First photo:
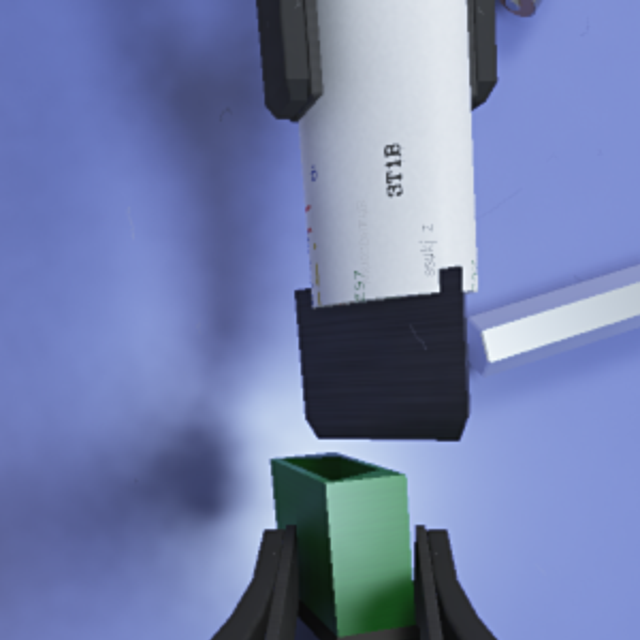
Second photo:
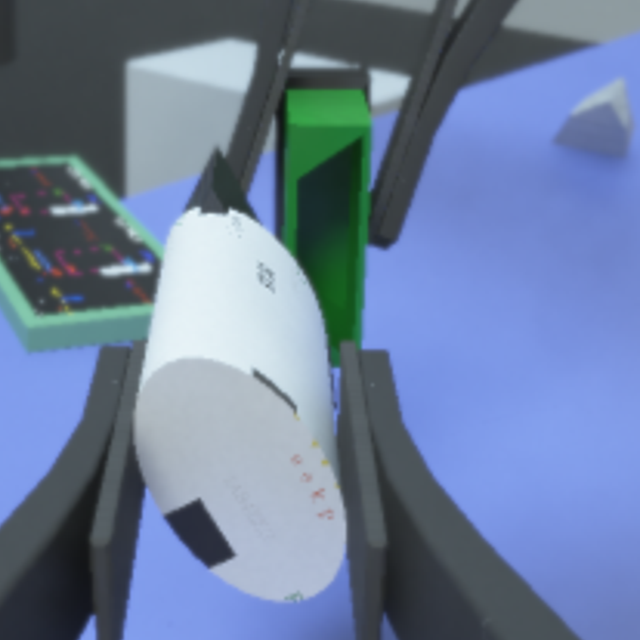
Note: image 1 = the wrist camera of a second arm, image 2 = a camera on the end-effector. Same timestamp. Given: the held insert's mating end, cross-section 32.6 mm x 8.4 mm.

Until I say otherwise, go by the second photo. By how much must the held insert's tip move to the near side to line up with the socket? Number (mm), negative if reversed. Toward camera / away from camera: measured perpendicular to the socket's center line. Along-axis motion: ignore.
-1.5

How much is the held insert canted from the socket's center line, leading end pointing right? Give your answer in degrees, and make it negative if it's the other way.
0.2

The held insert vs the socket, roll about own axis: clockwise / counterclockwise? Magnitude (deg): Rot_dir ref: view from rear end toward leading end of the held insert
28.7° counterclockwise

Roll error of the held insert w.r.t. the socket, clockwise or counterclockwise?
Counterclockwise

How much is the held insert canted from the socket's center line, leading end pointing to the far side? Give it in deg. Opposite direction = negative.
-0.4
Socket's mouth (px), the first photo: [330, 465]
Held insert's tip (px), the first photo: [400, 437]
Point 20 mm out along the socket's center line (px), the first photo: [319, 327]
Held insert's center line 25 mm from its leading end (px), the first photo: [389, 263]
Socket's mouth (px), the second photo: [326, 251]
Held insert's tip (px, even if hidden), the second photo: [248, 254]
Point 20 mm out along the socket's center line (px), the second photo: [334, 304]
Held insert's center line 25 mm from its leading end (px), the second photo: [246, 325]
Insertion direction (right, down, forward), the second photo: [-0.01, -0.45, 0.90]
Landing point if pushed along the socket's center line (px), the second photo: [248, 246]
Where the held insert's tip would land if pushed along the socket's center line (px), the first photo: [401, 458]

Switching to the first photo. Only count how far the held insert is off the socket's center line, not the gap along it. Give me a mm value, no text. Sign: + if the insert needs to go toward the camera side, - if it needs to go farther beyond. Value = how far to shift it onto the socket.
2.6

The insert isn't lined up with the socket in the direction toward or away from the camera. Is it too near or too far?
Too far

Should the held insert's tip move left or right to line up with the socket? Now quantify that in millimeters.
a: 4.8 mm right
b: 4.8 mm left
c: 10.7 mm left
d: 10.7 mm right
c
